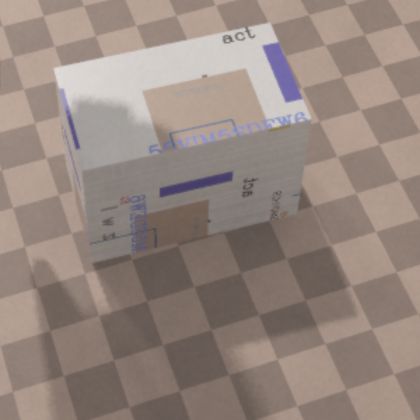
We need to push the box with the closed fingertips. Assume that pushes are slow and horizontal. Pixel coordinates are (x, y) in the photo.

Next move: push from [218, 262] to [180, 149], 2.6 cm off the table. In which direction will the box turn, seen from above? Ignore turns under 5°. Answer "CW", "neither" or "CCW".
neither
